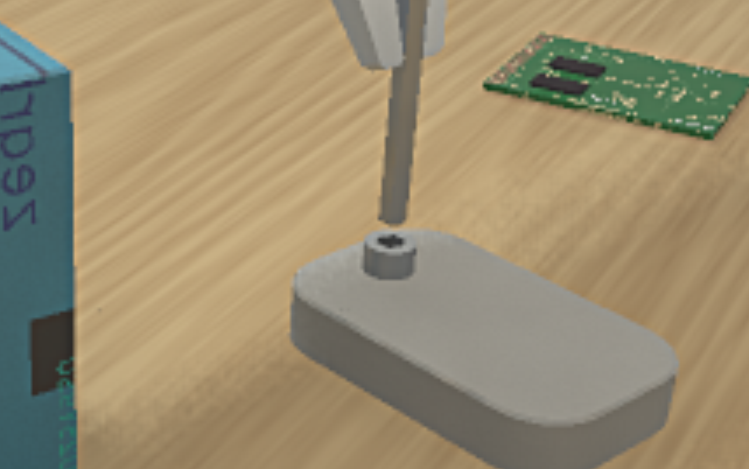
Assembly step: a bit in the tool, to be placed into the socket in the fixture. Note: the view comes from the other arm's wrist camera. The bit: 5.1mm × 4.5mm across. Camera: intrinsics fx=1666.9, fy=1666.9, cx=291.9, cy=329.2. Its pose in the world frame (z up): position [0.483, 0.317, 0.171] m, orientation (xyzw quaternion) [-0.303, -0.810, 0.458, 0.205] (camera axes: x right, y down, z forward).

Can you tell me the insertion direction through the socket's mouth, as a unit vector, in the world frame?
[0.00, 0.00, -1.00]

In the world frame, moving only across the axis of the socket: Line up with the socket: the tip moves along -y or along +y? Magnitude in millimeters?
0 mm

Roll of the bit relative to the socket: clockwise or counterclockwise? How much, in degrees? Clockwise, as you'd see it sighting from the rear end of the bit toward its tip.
Unclear from this view: probably between 28 deg clockwise and 27 deg counterclockwise. I'd look again from closer, or from another side.

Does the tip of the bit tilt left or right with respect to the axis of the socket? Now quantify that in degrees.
0 deg

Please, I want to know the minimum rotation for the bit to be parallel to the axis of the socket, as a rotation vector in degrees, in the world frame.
[0, 0, 0]
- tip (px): (392, 220)
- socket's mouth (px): (390, 241)
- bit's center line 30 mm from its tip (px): (408, 56)
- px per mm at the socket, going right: 5.7
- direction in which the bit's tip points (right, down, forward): [-0.05, 0.87, 0.50]
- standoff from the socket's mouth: 4 mm
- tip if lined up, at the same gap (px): (392, 220)
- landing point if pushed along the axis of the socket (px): (390, 241)
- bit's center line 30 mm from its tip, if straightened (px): (408, 56)
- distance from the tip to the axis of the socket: 0 mm
